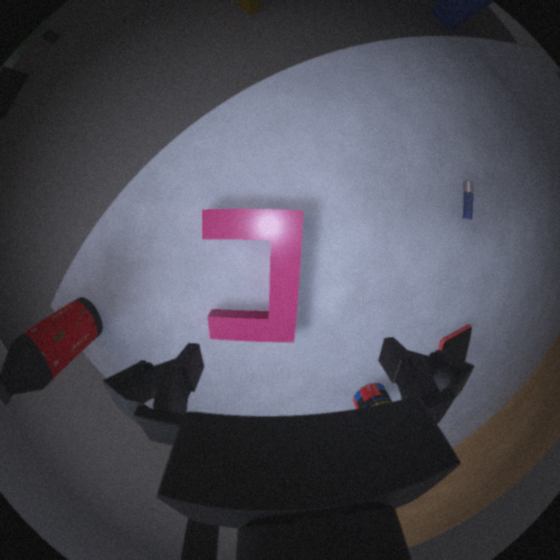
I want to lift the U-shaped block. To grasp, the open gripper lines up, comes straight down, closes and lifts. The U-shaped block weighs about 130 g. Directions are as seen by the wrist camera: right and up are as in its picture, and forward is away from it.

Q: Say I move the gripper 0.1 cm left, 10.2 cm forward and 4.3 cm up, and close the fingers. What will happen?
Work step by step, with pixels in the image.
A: Open fingertips: (235, 278) and (336, 276)
Their height above the table: 1.4 cm
Way in: clear.
The fingers overlap it by 0.5 cm from their tips.
Width at the pads: 2.8 cm
Once gripped, the pads press on it head-on.
Weight: about 130 g
Center of mass: (261, 278), 2.4 cm horizontally from the middle of where it's gripped
The pads can hold that.
Answer: It's held firmly, and lifts cleanly.

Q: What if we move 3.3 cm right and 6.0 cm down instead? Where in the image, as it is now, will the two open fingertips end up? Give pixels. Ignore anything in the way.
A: (265, 443) and (409, 422)

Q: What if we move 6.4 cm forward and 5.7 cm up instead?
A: (227, 260) and (349, 259)

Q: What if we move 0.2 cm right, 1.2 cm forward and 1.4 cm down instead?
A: (214, 370) and (373, 364)

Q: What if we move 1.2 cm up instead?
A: (200, 333) and (382, 328)

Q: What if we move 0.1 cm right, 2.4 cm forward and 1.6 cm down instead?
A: (217, 365) and (364, 360)

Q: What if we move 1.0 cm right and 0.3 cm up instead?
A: (220, 351) and (396, 343)

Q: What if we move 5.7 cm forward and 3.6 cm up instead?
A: (225, 286) and (351, 284)

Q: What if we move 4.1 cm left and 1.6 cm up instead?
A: (139, 322) and (312, 325)
